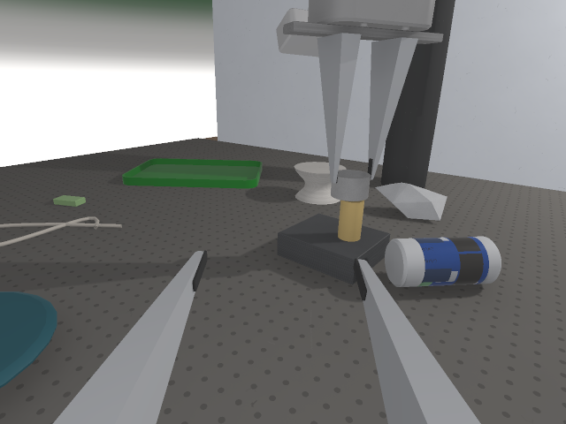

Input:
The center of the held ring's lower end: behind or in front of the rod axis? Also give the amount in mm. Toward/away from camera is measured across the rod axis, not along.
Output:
Can't tell exactly from this view: probably between 6.0 mm in front and 7.0 mm behind. A closer look or another angle would help.
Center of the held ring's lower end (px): x=349, y=195
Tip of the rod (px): x=352, y=199
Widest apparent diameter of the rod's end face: 24 px
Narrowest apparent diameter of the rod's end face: 7 px
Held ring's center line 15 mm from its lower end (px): x=350, y=178
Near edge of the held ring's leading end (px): x=348, y=201
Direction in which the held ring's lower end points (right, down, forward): [-0.01, 0.94, 0.34]
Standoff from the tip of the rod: 3.3 mm
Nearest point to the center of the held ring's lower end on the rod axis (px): x=353, y=195
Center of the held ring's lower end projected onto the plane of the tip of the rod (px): x=348, y=199
